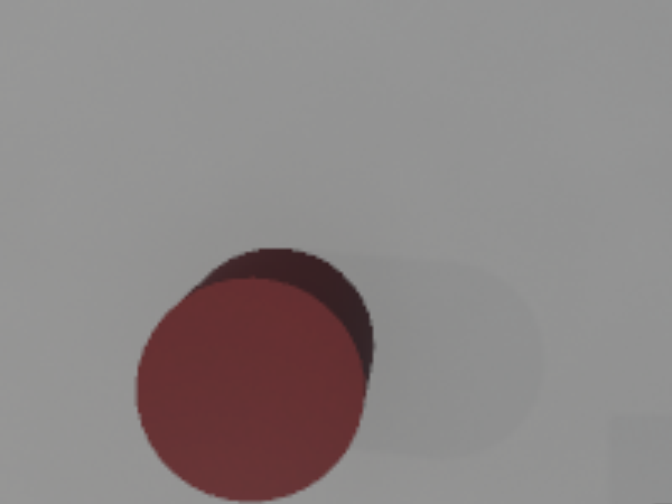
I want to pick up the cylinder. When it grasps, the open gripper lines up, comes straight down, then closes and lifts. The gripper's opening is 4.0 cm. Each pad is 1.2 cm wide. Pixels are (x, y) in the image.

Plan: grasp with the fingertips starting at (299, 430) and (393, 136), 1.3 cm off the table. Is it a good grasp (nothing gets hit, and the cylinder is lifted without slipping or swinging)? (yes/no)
no
